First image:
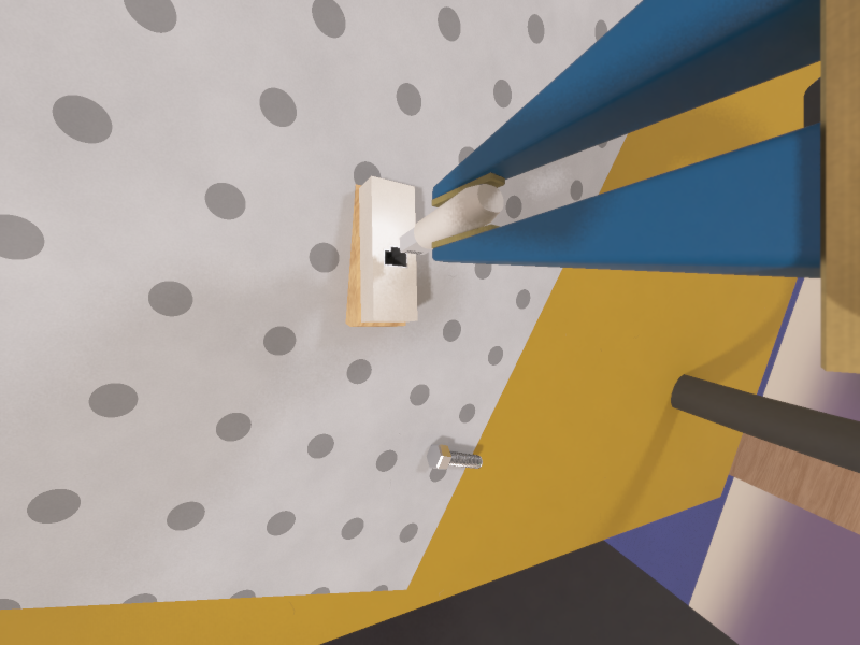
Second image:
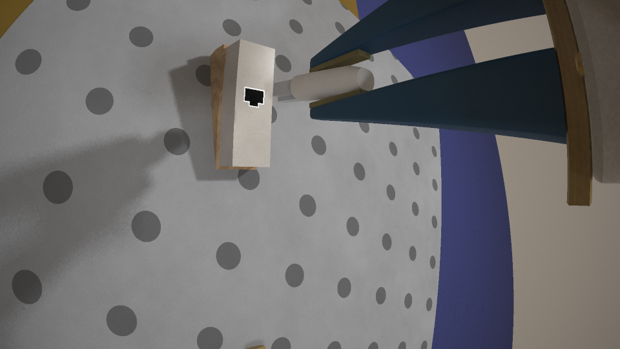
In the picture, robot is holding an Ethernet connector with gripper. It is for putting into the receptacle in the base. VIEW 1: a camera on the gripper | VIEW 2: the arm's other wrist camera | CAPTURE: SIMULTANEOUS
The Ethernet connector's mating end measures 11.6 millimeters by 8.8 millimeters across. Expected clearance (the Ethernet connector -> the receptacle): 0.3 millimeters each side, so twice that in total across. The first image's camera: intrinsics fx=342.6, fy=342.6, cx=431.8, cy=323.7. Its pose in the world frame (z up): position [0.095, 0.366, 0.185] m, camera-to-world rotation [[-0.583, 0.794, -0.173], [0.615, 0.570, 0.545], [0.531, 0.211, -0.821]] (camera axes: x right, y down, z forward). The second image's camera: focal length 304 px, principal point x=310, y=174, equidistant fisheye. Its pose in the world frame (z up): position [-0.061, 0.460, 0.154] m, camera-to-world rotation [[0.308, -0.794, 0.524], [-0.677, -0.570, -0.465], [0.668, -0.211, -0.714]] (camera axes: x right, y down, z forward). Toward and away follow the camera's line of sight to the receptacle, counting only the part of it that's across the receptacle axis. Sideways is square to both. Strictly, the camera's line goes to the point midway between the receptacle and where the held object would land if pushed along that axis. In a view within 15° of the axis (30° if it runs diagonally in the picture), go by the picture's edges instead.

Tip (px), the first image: x=411, y=246
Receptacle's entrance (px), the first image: x=395, y=258
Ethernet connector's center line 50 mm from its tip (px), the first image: x=486, y=201
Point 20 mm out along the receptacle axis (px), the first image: x=415, y=249
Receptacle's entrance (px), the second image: x=254, y=95
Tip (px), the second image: x=282, y=91
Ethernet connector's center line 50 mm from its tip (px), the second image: x=361, y=80
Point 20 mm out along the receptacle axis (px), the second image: x=275, y=89
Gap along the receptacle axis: 21.2 mm
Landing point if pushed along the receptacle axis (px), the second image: x=258, y=98
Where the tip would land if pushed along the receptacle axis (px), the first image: x=390, y=256

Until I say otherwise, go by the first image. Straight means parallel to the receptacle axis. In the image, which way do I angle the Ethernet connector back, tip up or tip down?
Tip up

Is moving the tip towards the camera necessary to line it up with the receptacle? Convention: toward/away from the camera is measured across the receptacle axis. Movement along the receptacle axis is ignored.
No

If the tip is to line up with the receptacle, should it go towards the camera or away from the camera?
Away

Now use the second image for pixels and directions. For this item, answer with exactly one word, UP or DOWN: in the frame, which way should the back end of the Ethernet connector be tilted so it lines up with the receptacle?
UP

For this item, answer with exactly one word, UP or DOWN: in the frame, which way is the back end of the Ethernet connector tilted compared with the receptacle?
DOWN

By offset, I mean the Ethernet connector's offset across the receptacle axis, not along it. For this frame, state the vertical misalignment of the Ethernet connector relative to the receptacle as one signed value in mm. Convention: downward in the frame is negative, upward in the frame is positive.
-1.9 mm

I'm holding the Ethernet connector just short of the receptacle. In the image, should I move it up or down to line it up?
up
